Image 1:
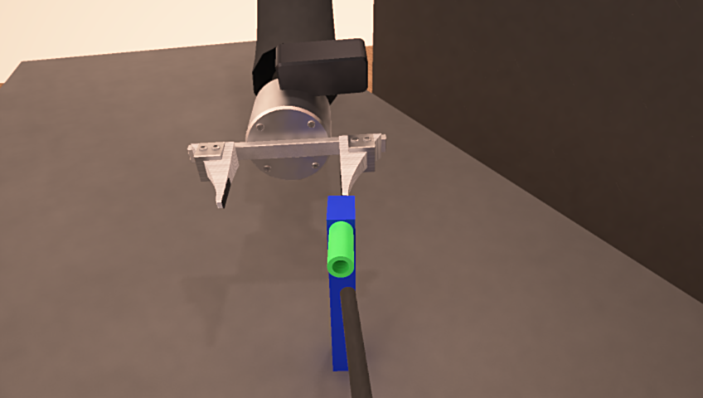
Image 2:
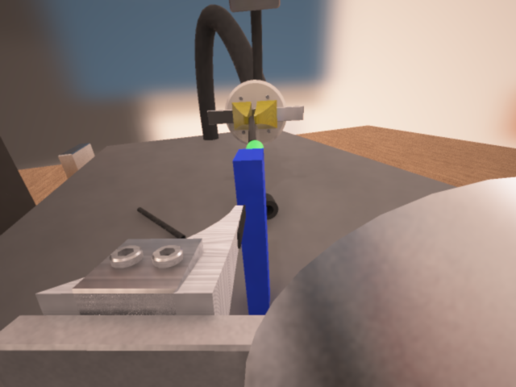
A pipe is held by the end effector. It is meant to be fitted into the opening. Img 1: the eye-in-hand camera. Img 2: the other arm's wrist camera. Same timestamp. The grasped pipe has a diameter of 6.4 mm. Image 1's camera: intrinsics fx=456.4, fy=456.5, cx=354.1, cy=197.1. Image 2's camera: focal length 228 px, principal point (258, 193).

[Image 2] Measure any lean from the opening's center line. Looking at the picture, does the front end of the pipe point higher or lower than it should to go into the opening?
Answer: lower
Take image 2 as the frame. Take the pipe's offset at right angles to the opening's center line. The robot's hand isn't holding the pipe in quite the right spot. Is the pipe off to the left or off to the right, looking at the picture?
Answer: It's off to the left.
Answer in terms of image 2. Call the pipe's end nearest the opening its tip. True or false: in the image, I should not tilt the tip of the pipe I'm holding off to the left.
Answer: False
